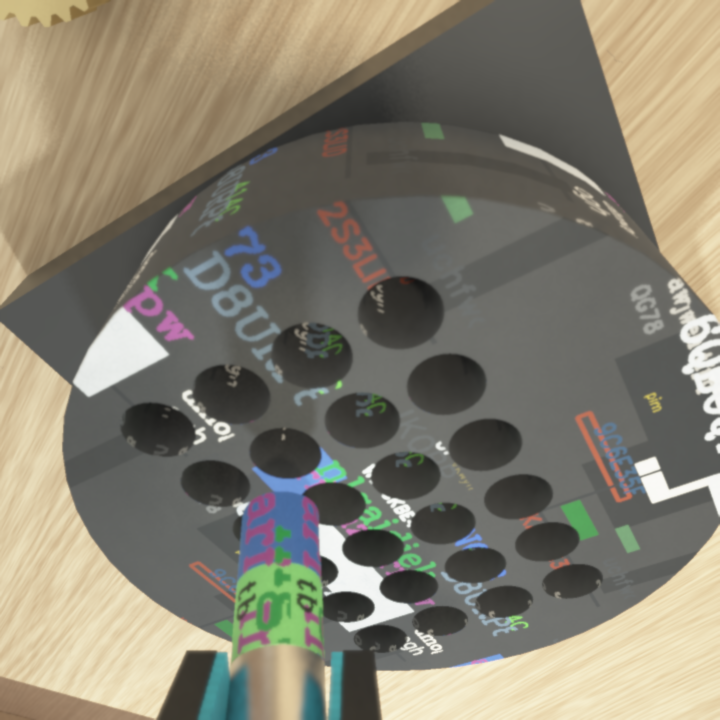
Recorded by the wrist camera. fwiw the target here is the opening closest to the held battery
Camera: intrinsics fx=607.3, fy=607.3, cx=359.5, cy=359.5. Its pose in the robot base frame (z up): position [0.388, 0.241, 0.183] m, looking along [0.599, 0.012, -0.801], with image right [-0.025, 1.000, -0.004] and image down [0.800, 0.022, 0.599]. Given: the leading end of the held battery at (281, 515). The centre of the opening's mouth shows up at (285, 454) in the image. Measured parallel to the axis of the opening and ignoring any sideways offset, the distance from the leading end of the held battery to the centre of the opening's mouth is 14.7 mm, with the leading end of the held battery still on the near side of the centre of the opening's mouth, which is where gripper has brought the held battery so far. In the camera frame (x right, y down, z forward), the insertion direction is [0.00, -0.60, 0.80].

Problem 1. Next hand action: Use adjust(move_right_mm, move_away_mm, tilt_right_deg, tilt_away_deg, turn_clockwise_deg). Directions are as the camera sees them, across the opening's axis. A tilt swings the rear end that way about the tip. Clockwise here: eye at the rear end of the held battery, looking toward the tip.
adjust(-0.9, -5.8, -5, 1, 0)
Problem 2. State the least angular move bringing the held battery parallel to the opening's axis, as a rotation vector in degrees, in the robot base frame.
[5, 0, 0]
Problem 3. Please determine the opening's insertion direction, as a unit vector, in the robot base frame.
[0.00, 0.00, -1.00]
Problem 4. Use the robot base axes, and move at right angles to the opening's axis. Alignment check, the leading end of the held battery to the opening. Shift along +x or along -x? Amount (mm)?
-x, 5.9 mm
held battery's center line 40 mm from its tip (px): (277, 683)
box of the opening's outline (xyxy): [249, 427, 321, 478]
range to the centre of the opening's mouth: 15.9 cm
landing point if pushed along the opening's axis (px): (287, 470)
